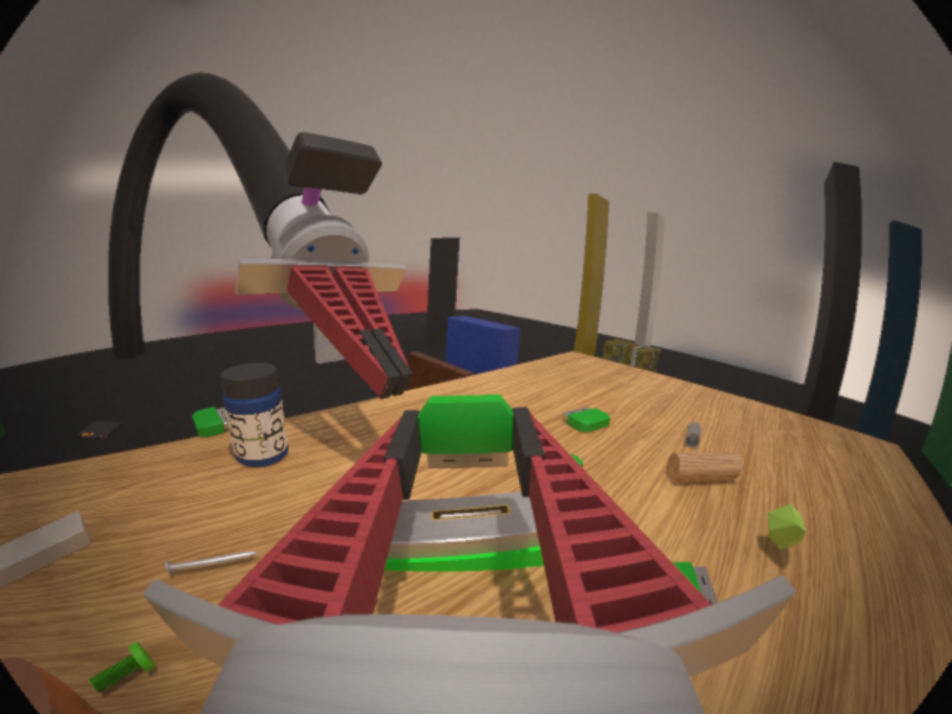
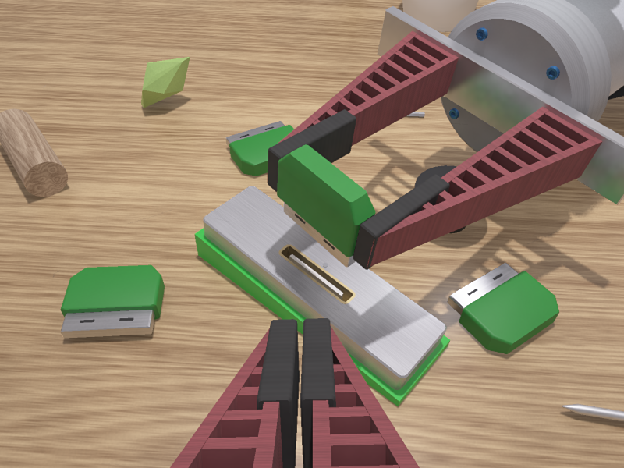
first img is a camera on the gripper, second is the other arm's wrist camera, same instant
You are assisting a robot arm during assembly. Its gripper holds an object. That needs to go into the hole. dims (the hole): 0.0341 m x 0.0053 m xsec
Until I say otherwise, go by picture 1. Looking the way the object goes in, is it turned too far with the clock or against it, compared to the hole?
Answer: With it
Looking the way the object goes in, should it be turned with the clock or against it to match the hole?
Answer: Against it
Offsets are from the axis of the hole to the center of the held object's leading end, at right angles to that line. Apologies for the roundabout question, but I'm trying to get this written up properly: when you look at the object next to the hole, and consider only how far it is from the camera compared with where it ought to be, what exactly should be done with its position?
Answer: Move it closer to the camera
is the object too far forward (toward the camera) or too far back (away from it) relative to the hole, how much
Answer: too far back, 2.2 mm
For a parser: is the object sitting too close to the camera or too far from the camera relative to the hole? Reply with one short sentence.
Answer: It is too far from the camera.
